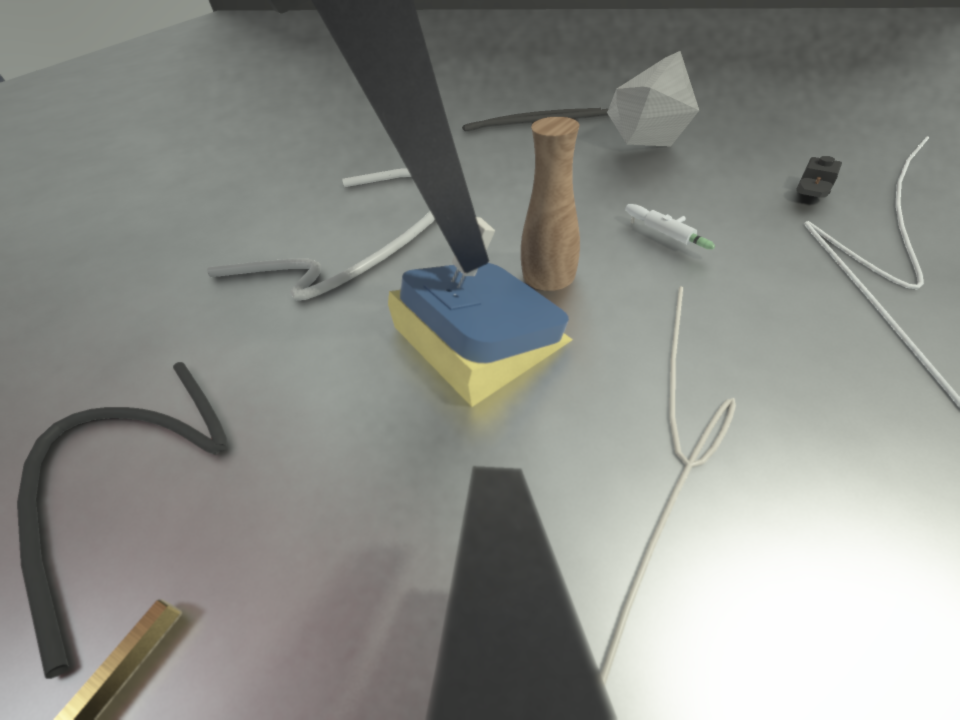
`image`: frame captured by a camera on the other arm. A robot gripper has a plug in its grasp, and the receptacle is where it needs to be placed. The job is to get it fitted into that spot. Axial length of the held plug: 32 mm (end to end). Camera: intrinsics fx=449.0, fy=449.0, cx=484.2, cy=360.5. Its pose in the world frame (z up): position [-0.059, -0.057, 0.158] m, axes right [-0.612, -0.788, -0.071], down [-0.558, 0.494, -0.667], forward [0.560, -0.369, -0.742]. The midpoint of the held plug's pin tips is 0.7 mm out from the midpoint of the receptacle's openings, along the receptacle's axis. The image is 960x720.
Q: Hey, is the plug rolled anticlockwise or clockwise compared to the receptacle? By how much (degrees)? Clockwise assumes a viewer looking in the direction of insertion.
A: Can't tell exactly from this view: probably between 14° clockwise and 17° anticlockwise. A closer look or another angle would help.
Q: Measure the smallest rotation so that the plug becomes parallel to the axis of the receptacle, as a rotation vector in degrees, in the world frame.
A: [-8, 7, 3]
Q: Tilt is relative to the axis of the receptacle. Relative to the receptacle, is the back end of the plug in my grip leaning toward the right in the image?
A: Yes
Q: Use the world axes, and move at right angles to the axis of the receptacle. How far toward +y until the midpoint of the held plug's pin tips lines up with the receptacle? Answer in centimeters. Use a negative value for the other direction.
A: +0.56
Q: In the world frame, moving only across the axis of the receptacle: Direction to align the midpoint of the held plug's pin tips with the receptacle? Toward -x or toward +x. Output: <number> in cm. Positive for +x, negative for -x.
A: -0.55
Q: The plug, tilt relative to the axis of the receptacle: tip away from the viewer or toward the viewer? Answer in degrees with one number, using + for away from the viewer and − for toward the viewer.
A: 0
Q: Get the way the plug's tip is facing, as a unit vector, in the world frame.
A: [0.12, 0.48, -0.87]
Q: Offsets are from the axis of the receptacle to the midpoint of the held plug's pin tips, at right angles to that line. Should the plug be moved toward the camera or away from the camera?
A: toward the camera
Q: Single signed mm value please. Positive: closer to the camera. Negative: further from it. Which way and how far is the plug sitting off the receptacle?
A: -8.1
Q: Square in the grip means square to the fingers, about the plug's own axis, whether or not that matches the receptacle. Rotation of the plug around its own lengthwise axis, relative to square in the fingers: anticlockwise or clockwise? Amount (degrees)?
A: Unclear from this view: somewhere between 3° clockwise and 28° anticlockwise. A closer look or another angle would help.
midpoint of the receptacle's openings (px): [452, 293]
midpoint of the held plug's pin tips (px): [456, 284]
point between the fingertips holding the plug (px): [471, 257]
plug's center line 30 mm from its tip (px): [481, 226]
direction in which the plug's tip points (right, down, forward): [-0.40, 0.75, 0.53]
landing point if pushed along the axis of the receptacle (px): [456, 285]
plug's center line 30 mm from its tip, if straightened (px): [468, 222]
